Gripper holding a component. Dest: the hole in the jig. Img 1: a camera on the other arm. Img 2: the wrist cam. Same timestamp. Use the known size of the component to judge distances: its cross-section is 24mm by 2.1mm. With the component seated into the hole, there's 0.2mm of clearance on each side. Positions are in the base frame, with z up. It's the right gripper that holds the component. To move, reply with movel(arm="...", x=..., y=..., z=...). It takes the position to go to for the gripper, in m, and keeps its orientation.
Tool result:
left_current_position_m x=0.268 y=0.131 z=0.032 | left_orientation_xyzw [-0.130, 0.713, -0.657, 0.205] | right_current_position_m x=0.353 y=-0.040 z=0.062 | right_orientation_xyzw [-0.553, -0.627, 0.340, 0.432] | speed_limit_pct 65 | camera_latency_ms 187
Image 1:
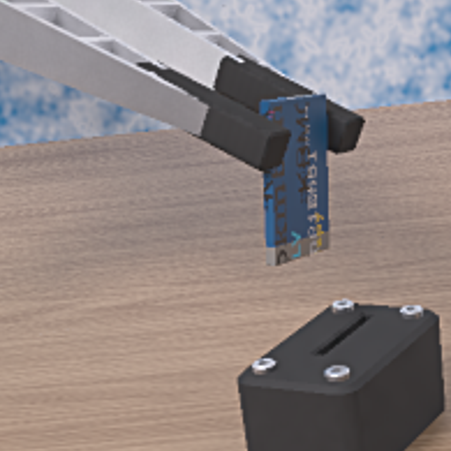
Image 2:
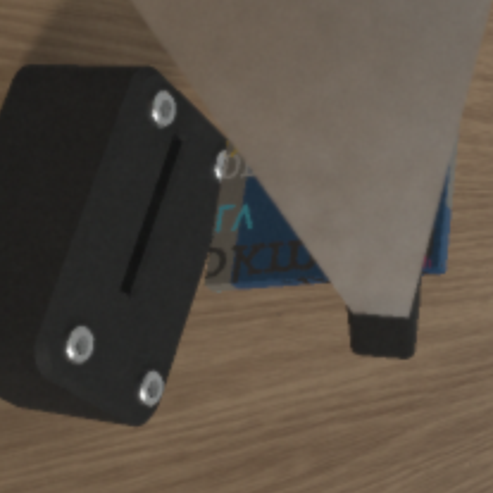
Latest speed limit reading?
65%

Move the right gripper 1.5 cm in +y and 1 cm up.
movel(arm="right", x=0.353, y=-0.025, z=0.072)
